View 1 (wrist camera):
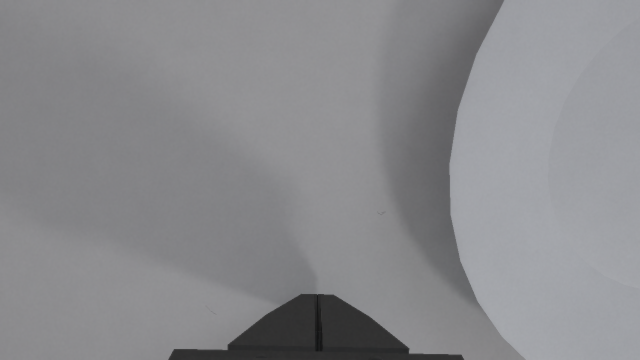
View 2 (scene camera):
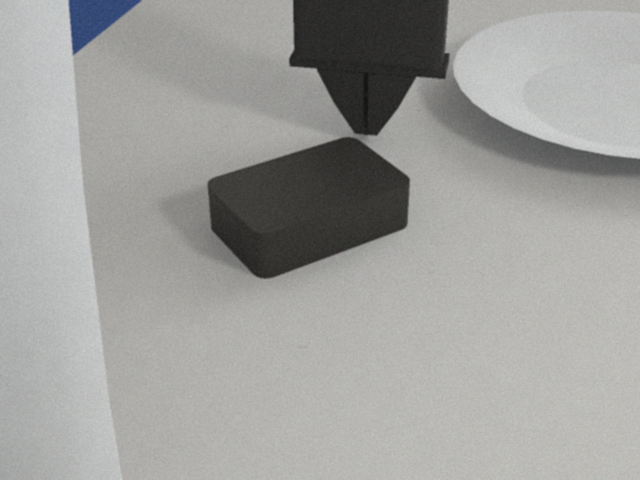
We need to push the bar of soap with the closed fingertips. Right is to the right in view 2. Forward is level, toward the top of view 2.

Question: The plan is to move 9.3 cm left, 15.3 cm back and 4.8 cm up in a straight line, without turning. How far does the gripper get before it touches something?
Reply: About 4.5 cm
